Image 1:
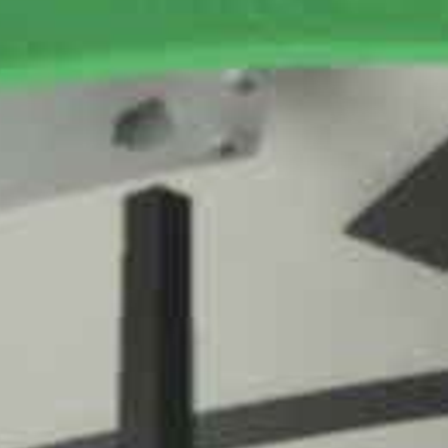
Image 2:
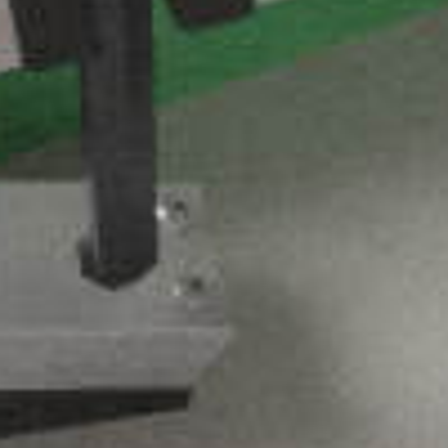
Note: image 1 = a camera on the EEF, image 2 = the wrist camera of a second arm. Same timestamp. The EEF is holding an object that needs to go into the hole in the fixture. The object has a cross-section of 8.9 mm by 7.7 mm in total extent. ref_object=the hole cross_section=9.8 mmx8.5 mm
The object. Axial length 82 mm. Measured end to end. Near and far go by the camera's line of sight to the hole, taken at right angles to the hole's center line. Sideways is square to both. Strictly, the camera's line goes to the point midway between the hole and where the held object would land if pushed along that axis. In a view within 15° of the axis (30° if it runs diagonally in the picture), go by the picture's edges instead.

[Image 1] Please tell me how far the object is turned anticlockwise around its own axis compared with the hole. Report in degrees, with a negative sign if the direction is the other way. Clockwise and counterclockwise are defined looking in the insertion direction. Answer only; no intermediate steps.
5

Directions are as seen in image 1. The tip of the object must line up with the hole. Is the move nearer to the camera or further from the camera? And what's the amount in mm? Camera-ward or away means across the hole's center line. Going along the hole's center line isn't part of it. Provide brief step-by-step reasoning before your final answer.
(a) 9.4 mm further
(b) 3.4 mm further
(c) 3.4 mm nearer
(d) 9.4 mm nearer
Image 1: tip at [157, 204], hole at [148, 124]
Image 2: tip at [125, 257], hole at [108, 259]
Let g be the gap along the axis, d the offset away from image 1's camera, and s the offset to the right in image 1
s ≈ -3.3 mm
In image 1 it looks 8.8 mm out along the axis: 0.79 g + 0.61 d + 0.01 s = 8.8
In image 2 it looks 1.6 mm across the axis (right is positive): 0.9 d + 0.44 s = 1.6
Solving: g = 8.6 mm, d = 3.4 mm
Answer: c

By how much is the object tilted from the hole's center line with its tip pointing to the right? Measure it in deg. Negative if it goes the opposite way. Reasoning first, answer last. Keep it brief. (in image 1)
Tip at [157, 204]
30 mm back along its center line: [154, 429]
If it were straight, that would be at [261, 421]
The difference has a component of 97.4 px to the left
At about 9.72 px/mm, that's 97.4 / 9.72 = 10.0 mm
Its rear end leans asin(10.0 / 30) = 19° that way, so its tip points to the right
Answer: 19

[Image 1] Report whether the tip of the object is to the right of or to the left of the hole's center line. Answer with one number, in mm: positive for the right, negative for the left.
-3.3

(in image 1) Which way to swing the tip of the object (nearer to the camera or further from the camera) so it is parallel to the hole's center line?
Nearer

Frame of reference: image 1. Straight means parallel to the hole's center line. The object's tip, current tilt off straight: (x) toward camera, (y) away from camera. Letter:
y
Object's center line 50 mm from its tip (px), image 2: [114, 45]
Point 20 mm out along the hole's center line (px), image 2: [163, 180]
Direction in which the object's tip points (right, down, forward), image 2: [0.08, 0.34, 0.94]
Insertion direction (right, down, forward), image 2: [-0.29, 0.38, 0.88]
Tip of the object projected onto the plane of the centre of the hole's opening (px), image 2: [102, 289]
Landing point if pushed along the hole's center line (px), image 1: [130, 152]

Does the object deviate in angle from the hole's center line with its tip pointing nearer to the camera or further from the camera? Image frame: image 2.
Further

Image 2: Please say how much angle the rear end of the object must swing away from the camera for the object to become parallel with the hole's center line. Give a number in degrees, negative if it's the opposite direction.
14
